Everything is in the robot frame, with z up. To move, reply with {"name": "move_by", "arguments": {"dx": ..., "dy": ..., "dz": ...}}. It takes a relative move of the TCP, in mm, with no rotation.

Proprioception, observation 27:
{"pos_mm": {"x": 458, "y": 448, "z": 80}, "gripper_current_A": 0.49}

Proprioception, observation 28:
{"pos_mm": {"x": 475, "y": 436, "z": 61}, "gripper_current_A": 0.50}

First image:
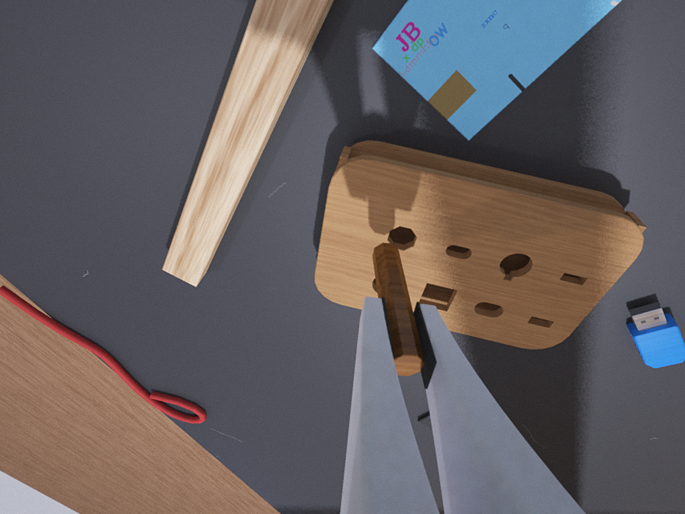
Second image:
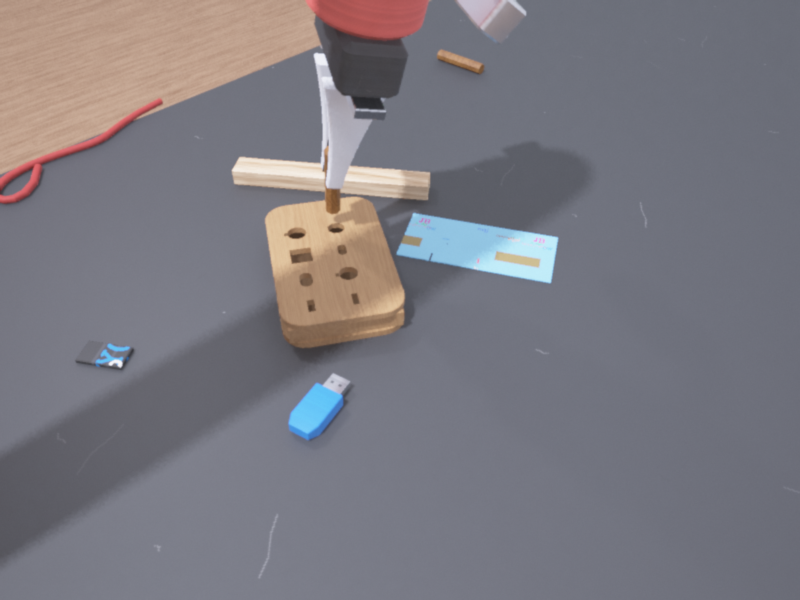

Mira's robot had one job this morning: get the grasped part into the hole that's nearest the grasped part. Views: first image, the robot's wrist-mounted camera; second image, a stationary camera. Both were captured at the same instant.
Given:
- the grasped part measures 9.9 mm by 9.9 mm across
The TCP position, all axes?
{"x": 475, "y": 436, "z": 61}

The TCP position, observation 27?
{"x": 458, "y": 448, "z": 80}

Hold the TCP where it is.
{"name": "move_by", "arguments": {"dx": 0, "dy": 0, "dz": 0}}

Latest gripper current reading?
0.50 A

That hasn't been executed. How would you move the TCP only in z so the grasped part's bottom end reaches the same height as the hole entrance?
{"name": "move_by", "arguments": {"dx": 0, "dy": 0, "dz": -12}}
